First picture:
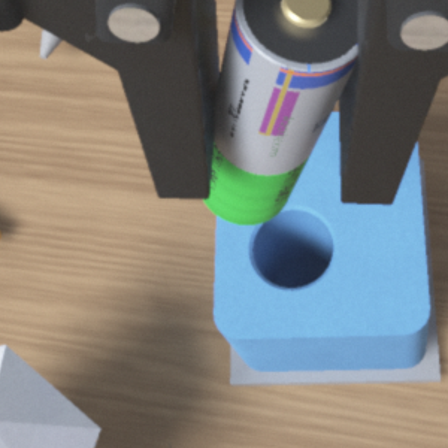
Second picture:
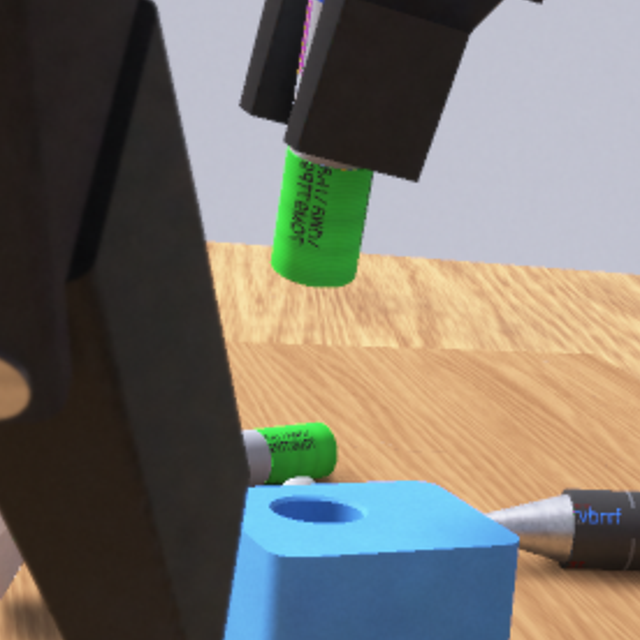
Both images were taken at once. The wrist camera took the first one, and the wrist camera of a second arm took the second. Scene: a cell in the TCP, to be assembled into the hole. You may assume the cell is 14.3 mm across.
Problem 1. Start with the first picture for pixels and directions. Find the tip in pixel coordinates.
x=244, y=181

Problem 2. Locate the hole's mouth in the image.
x=292, y=247

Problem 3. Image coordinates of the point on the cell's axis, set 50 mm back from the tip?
x=305, y=8

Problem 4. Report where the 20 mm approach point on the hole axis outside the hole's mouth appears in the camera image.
x=279, y=211

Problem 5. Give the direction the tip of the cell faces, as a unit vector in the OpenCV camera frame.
[-0.14, 0.41, 0.90]

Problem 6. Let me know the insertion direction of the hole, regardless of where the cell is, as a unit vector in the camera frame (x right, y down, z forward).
[0.14, 0.43, 0.89]

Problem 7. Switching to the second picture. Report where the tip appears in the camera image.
x=313, y=270

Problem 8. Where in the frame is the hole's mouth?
x=318, y=509

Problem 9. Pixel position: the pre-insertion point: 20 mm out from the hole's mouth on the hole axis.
x=326, y=396

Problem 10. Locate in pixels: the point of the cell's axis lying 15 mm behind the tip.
x=326, y=186

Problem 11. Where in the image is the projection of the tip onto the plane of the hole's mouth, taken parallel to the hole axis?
x=298, y=505

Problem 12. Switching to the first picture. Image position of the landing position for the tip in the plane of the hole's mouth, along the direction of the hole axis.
x=278, y=261

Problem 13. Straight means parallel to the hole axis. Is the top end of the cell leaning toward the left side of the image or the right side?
Right side

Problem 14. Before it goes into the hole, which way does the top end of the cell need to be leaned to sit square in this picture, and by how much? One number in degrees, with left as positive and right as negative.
14.8°

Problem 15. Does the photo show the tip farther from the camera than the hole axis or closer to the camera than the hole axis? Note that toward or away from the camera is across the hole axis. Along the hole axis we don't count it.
closer

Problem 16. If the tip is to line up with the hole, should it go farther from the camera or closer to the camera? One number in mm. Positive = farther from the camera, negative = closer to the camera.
1.6

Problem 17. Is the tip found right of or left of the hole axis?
left

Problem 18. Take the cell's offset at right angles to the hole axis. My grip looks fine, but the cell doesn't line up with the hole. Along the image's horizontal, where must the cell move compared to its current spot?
To the right of it.

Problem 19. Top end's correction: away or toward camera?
away

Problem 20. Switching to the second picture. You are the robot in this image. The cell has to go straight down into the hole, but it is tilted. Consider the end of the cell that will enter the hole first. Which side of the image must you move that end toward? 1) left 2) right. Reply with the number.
2

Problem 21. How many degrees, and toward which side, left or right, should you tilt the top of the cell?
5.1 degrees, left

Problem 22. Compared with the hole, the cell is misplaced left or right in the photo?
Left

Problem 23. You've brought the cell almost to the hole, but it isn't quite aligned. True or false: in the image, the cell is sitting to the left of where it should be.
True
